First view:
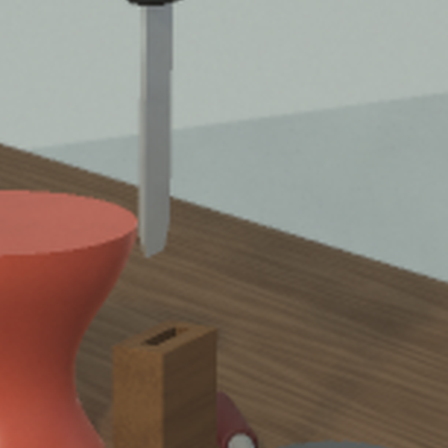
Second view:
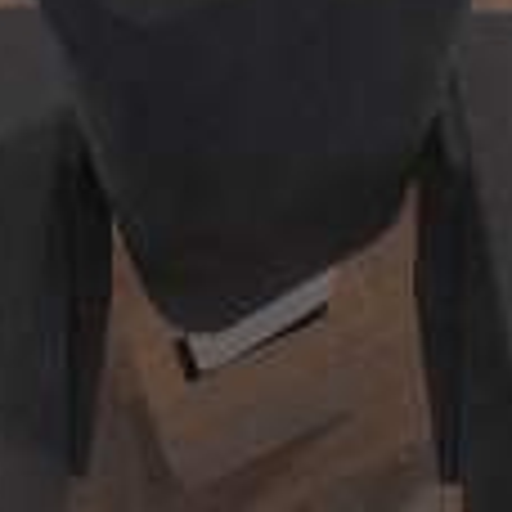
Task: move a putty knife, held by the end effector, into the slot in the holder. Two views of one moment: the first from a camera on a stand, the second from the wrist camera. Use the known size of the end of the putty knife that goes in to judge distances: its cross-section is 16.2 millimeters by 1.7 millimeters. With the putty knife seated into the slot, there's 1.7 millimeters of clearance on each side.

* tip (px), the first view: x=154, y=253
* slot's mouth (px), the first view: x=165, y=336
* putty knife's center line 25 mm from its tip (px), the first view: x=155, y=164
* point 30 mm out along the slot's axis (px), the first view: x=166, y=230
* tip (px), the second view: x=263, y=335
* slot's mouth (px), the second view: x=251, y=327
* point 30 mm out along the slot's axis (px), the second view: x=250, y=289
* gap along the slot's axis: 23.1 mm
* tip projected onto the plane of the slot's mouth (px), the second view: x=263, y=360
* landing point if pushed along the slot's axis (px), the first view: x=153, y=334
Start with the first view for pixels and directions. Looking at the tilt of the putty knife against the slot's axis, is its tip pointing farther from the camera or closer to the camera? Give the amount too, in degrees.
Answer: 0°
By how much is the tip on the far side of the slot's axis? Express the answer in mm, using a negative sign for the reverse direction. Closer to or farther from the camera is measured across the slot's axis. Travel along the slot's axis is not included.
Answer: +2.0
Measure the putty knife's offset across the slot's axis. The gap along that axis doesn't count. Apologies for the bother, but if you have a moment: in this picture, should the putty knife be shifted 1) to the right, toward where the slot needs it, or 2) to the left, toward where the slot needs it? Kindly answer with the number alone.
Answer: 1
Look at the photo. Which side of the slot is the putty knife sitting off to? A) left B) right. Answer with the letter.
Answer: A
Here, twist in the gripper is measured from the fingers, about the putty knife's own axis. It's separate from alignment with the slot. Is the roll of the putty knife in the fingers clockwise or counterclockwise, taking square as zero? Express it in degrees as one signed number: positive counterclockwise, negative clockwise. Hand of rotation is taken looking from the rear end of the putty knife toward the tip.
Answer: +28
